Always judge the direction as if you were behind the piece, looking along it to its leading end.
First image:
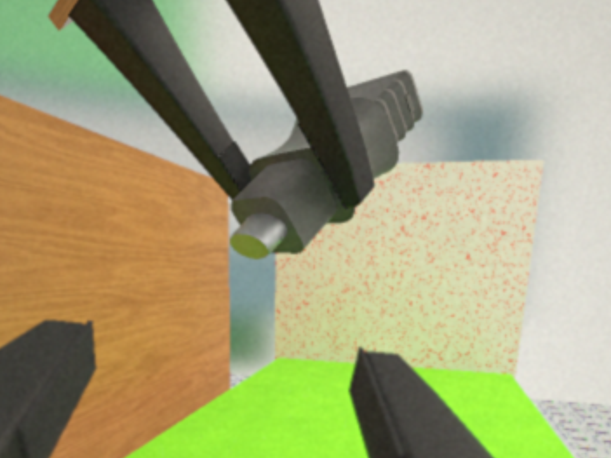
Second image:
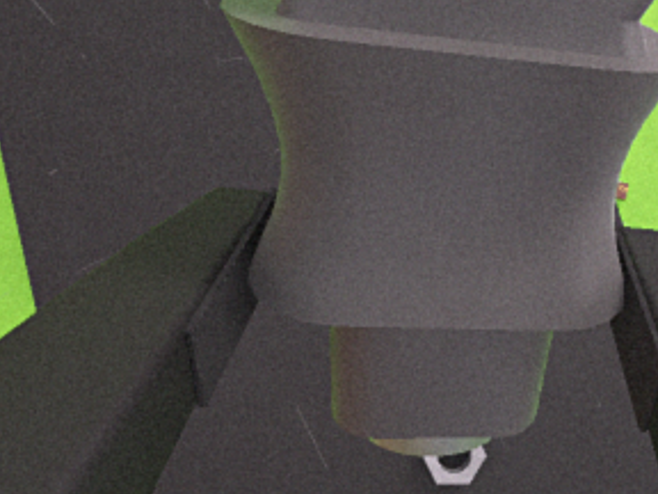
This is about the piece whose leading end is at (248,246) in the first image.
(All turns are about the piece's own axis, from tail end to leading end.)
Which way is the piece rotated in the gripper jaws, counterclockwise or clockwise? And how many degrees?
4.9 deg counterclockwise
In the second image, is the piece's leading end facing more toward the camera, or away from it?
away
